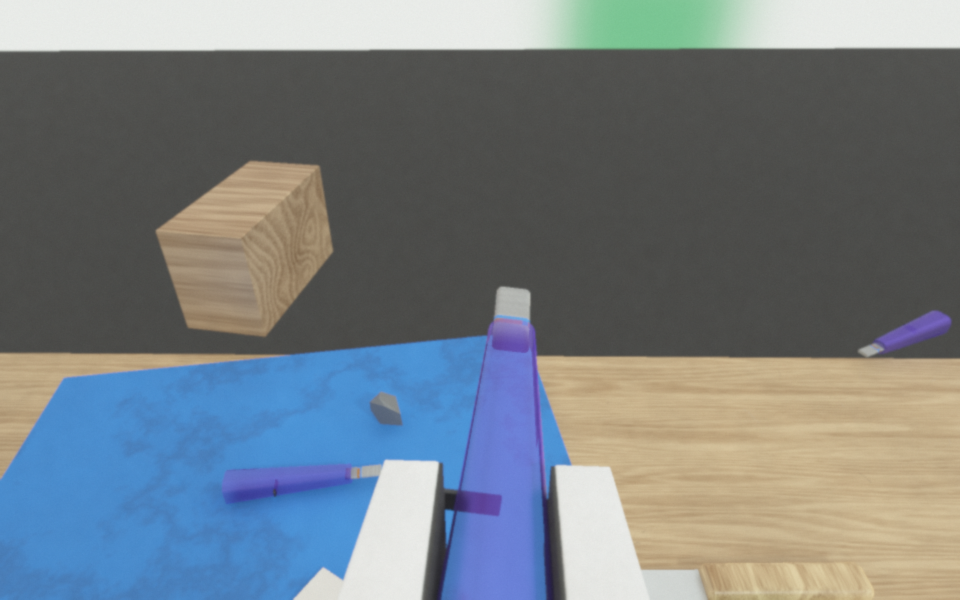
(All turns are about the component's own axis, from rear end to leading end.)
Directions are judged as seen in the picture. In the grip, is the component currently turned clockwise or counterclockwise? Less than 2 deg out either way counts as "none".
Clockwise
